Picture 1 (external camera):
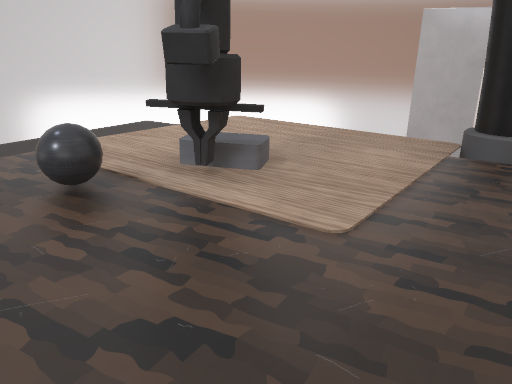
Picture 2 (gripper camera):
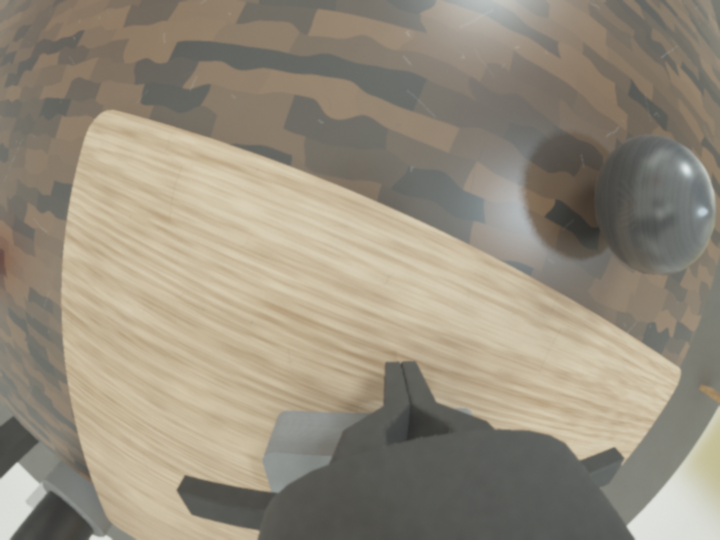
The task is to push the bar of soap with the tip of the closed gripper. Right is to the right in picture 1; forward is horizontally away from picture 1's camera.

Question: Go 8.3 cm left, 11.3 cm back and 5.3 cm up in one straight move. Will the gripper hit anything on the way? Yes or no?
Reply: No
